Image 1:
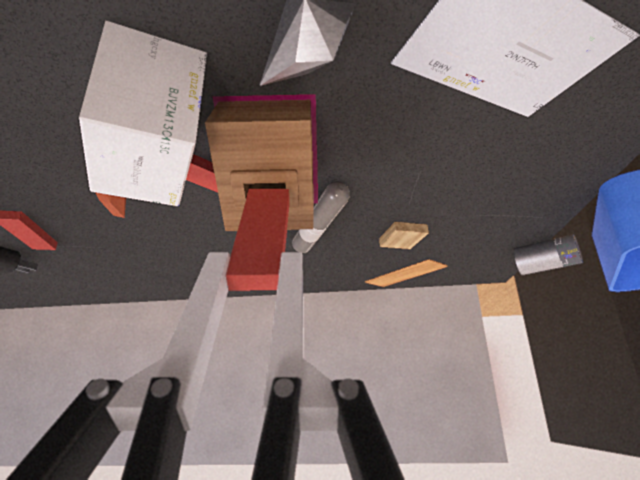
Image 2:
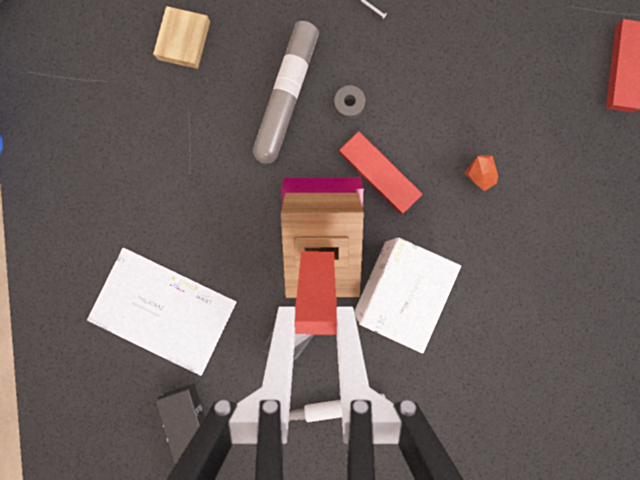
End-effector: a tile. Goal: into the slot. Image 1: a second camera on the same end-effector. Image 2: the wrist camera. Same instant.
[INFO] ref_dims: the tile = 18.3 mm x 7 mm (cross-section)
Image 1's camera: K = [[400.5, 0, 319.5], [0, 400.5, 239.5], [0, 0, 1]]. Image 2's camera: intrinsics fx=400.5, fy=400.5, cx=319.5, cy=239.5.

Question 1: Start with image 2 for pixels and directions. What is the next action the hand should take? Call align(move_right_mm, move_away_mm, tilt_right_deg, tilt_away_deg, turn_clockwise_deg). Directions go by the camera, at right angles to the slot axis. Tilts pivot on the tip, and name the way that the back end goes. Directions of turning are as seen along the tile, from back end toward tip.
align(2.4, 0.1, 0, 0, -1)
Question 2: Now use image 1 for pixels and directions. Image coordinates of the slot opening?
(265, 191)
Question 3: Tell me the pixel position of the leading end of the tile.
(269, 195)
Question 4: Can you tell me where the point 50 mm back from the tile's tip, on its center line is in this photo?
(257, 264)
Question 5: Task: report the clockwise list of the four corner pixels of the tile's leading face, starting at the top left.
(248, 188), (289, 188), (289, 201), (250, 202)
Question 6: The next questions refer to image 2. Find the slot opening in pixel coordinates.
(321, 253)
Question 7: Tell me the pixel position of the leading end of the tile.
(317, 256)
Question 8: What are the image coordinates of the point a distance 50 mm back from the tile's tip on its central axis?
(316, 313)
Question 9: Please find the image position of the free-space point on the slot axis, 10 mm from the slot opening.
(321, 262)
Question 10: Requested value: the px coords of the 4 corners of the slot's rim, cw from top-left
(304, 247), (339, 247), (338, 259), (304, 260)
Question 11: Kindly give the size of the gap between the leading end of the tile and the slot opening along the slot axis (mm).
4.0 mm
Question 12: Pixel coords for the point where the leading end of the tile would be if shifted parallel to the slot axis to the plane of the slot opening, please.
(317, 253)
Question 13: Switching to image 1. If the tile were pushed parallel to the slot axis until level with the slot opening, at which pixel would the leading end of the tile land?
(270, 191)
